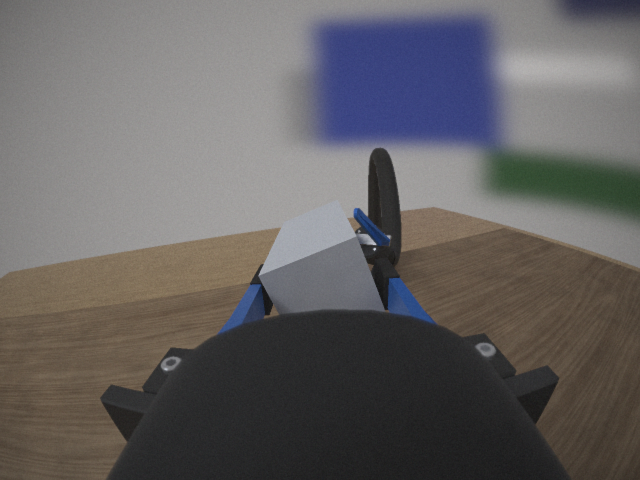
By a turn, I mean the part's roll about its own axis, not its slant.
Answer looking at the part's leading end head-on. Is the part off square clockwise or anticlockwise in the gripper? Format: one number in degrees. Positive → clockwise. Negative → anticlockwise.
20

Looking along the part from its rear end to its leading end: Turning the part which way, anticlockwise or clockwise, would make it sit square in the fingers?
Clockwise

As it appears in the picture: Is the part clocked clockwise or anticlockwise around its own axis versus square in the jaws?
Anticlockwise
